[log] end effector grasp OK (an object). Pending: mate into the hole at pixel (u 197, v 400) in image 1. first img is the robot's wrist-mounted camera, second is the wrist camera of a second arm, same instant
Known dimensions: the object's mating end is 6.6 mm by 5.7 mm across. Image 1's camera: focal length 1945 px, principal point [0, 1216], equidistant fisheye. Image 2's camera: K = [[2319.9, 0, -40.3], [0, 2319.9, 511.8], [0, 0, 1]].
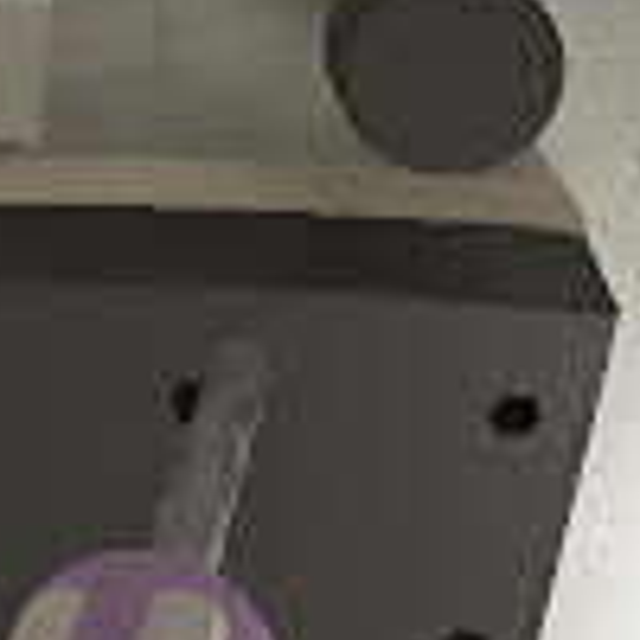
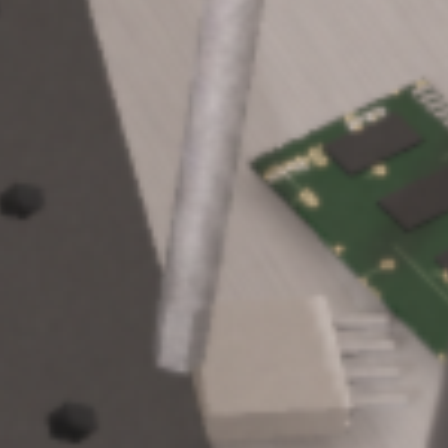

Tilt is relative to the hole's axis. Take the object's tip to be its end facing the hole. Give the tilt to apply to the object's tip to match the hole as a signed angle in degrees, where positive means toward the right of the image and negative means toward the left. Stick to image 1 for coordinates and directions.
-9°

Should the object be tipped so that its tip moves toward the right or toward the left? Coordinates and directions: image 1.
Its tip should move toward the left.

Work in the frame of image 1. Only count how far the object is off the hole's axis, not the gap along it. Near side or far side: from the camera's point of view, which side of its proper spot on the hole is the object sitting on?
Near side

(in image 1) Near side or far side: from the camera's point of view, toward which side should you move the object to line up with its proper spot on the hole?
Far side

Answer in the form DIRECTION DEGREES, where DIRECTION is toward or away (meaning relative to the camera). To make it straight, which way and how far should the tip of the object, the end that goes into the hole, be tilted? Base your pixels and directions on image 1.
toward 14

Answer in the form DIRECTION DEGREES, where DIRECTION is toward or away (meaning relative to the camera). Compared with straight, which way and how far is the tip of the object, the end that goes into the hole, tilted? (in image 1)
away 14

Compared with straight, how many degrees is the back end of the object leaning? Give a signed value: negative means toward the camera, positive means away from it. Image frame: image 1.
-14°

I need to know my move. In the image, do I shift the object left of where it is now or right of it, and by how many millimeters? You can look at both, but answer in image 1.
Left of it, 5.8 mm

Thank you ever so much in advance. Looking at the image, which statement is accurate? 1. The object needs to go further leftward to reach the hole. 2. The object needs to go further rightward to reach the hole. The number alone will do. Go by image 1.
1

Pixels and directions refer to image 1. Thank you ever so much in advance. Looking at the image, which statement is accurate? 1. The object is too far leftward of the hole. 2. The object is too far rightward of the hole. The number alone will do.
2
